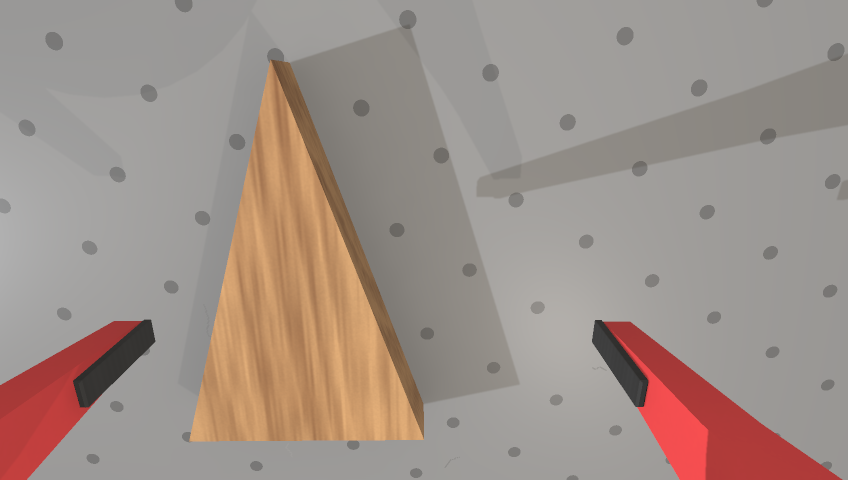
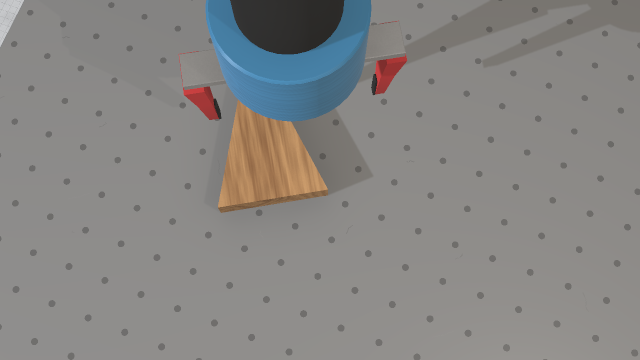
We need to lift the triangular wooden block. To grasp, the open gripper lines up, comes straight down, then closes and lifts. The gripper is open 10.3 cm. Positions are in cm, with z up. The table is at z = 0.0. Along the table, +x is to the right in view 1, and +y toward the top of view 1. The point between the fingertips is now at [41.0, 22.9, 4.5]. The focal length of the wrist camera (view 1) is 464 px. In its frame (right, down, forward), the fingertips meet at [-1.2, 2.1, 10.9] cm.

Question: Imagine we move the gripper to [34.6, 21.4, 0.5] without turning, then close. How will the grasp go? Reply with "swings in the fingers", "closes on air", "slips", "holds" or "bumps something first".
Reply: bumps something first

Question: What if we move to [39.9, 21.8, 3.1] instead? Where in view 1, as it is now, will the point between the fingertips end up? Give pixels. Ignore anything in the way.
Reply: [338, 338]

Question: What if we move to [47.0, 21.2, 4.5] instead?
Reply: [619, 388]

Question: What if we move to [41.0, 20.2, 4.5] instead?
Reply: [378, 422]

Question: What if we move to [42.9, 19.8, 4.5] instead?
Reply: [453, 436]
